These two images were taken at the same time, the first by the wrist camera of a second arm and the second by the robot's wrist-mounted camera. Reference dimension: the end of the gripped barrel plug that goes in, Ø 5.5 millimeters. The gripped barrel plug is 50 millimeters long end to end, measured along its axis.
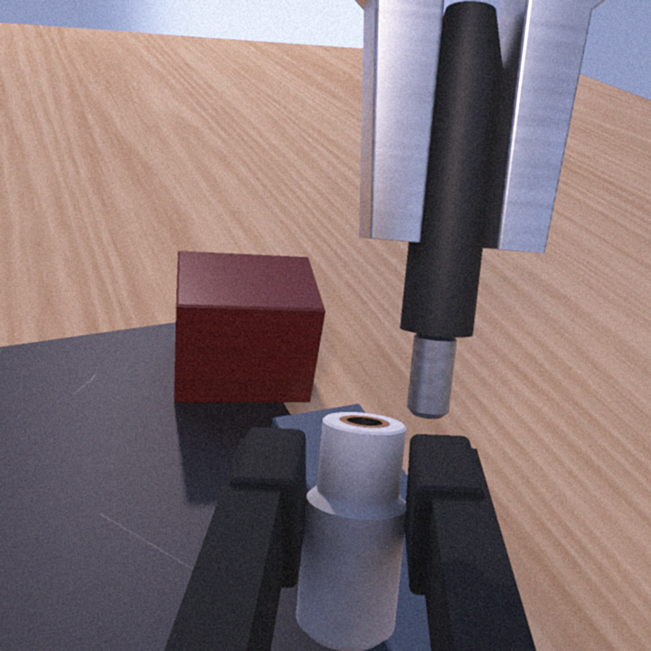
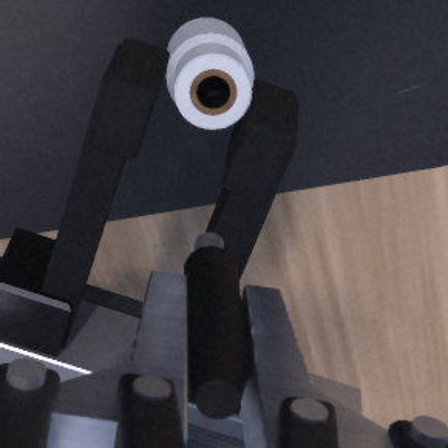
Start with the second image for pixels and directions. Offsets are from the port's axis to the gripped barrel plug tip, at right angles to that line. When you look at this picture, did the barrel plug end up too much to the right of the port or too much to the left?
left

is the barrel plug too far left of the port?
yes

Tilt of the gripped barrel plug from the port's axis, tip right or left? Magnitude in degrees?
Right, 1°

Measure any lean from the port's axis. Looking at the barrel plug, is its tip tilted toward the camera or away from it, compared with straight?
toward

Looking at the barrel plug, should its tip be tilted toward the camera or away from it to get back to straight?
away

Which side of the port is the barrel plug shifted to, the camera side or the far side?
The far side, 26.3 mm.
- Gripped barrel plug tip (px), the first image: [427, 414]
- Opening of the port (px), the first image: [364, 421]
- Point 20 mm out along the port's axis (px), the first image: [376, 305]
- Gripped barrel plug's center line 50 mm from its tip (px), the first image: [470, 11]
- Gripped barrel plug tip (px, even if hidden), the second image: [208, 244]
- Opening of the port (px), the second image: [213, 92]
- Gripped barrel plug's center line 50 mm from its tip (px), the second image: [217, 399]
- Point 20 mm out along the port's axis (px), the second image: [218, 119]
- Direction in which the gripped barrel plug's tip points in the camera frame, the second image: [0.00, -0.29, 0.96]
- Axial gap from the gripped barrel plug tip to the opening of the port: 7.6 mm
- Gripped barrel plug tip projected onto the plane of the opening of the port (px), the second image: [207, 229]
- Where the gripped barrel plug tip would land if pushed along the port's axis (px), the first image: [421, 471]
